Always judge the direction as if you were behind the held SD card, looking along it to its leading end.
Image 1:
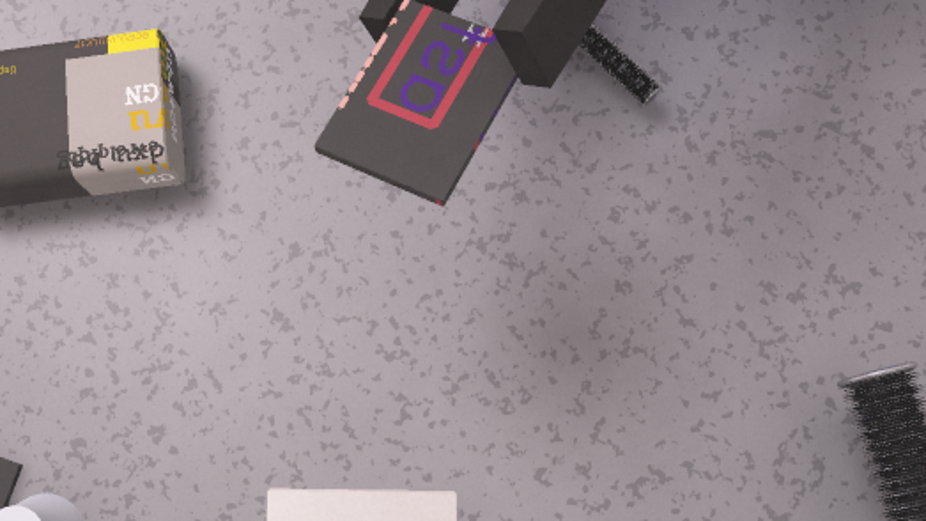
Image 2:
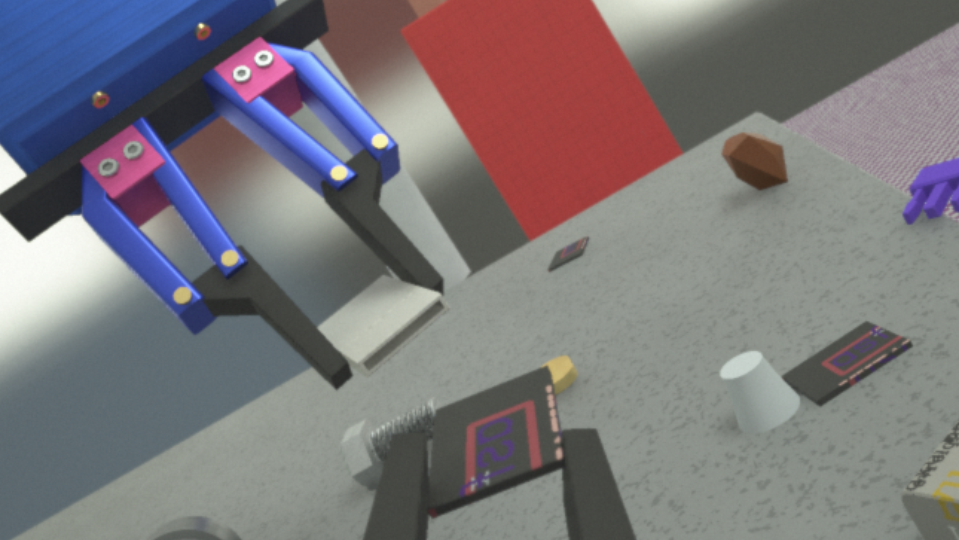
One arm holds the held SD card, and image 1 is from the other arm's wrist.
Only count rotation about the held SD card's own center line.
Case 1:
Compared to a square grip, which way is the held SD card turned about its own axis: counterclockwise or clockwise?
Counterclockwise
